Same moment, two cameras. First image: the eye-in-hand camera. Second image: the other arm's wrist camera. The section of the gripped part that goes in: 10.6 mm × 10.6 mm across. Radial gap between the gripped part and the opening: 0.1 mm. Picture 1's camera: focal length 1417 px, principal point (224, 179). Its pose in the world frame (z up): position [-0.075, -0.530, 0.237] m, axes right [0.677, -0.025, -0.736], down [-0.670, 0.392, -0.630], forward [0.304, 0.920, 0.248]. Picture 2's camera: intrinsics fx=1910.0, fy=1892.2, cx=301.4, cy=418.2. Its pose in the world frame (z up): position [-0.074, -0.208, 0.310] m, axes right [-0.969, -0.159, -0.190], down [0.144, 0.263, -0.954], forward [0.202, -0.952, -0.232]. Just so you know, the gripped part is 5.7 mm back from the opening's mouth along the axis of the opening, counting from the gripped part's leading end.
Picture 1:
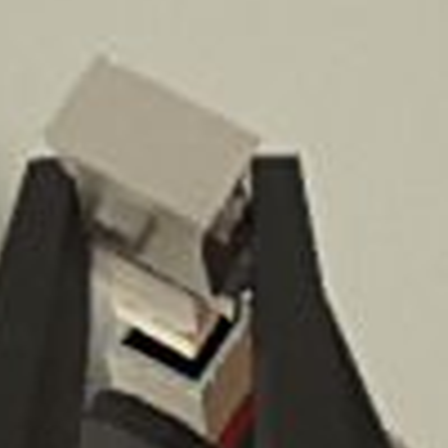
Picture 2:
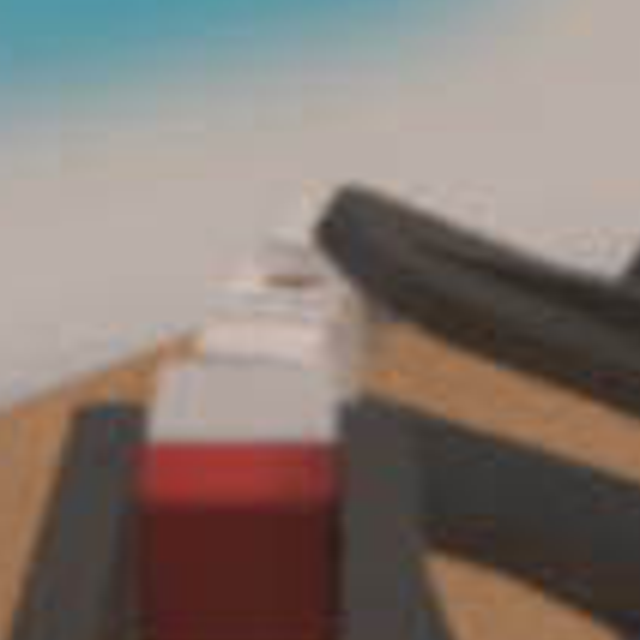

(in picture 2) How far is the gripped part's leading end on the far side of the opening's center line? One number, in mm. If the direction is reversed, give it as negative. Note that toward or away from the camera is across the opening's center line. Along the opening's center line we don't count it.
0.0

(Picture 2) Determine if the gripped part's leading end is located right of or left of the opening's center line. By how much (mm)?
0.0 mm

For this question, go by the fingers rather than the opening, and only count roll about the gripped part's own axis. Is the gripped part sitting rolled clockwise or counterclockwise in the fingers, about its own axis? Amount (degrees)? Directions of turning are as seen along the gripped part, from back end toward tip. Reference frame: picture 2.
31° clockwise

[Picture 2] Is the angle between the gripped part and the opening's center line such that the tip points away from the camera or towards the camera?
towards

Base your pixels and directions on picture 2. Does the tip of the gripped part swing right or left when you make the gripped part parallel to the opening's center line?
right

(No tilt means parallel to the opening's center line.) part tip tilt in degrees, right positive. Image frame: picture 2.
-10
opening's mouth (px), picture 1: (182, 328)
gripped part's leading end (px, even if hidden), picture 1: (178, 304)
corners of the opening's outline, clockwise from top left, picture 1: (168, 277), (241, 313), (196, 380), (122, 343)
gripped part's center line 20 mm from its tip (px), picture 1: (169, 246)
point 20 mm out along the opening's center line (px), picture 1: (167, 239)
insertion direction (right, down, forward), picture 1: [0.06, 0.59, 0.81]
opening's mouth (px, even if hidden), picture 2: (249, 435)
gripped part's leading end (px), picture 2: (251, 406)
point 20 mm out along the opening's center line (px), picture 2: (257, 340)
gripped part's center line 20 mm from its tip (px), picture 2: (294, 345)
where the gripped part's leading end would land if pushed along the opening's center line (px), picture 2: (249, 435)
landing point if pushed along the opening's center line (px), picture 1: (182, 328)

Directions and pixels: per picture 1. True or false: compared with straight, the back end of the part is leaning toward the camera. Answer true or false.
true

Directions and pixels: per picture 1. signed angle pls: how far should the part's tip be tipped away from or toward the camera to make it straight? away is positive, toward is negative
-13°
